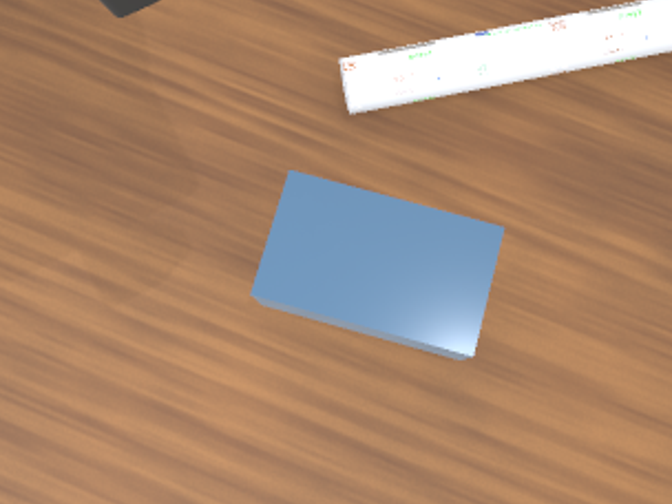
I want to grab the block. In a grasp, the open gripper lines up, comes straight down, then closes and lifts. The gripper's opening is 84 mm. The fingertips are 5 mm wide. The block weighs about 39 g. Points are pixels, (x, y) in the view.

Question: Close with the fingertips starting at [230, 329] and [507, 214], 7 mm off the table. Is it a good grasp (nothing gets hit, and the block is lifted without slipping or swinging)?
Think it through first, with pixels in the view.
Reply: Way in: clear.
The fingers overlap it by 15 mm from their tips.
Width at the pads: 61 mm
Once gripped, the pads press on it about 25° from head-on.
Weight: about 39 g
Center of mass: [377, 268], 1 mm horizontally from the middle of where it's gripped
The pads can hold that.
Answer: Yes
